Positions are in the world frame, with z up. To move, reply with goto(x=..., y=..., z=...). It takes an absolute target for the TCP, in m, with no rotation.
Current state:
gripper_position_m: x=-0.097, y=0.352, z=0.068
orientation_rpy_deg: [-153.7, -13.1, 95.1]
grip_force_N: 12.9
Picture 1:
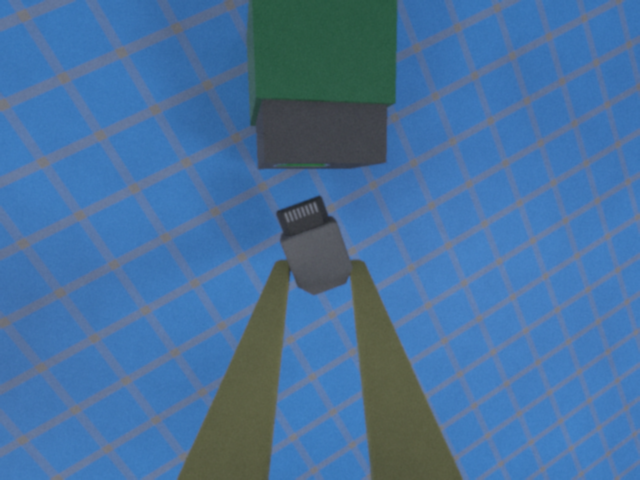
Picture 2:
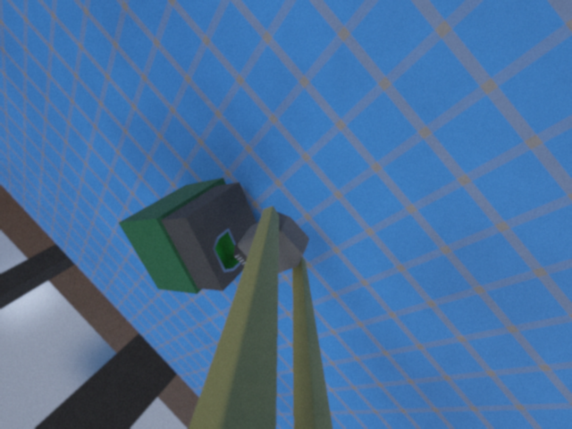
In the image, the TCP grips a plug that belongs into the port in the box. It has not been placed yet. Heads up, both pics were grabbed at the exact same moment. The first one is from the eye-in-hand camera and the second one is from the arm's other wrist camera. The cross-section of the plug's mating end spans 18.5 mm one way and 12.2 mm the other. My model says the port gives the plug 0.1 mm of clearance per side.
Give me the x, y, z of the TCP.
x=-0.097, y=0.352, z=0.068
